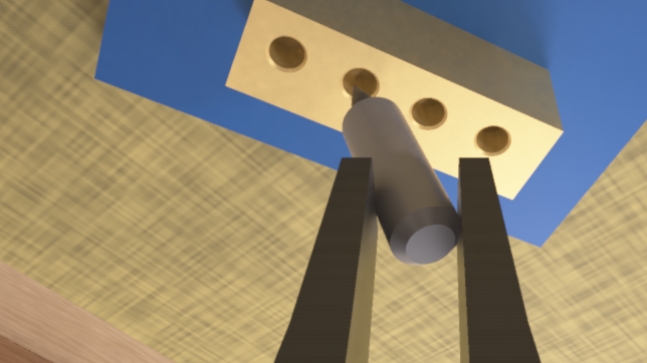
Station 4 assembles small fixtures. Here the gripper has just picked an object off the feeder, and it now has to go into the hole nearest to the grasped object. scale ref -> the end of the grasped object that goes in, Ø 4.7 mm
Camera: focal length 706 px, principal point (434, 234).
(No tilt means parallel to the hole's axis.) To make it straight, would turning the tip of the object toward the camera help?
Yes
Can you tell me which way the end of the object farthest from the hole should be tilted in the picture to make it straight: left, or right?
Left
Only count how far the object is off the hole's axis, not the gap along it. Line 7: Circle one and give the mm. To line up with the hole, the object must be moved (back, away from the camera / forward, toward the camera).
Back, away from the camera, 3.3 mm
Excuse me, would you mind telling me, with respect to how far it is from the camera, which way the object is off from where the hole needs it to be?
Too near the camera
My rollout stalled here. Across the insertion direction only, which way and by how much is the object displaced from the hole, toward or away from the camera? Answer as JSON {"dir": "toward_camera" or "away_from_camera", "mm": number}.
{"dir": "toward_camera", "mm": 3.3}
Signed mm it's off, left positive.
1.0 mm
